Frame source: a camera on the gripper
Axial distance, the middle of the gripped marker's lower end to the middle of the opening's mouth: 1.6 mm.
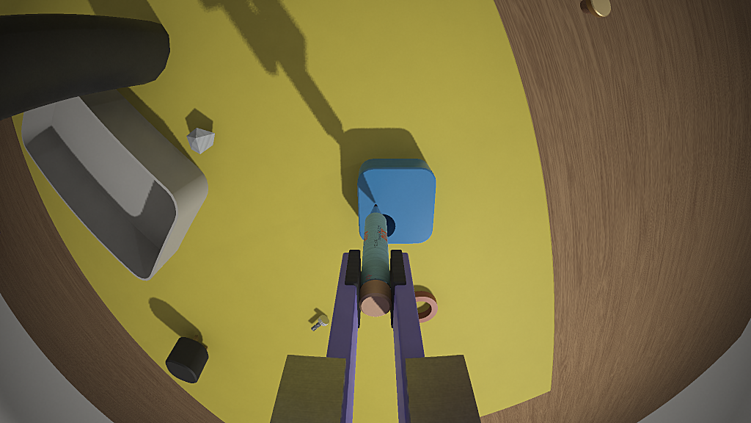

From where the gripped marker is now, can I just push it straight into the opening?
Not yet. Move the gripped marker 4.0 mm right and 19.0 mm away from the camera. Then push it straight in.
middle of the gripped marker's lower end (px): x=375, y=204
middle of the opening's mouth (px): x=381, y=226
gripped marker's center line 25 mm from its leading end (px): x=375, y=219
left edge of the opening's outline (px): x=367, y=226
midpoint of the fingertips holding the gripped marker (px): x=375, y=272
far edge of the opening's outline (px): x=381, y=238
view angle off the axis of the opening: 27.1 degrees
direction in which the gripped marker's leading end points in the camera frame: [0.00, -0.41, 0.91]
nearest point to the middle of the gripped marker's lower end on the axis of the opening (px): x=381, y=227
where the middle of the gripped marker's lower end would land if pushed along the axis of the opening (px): x=375, y=204
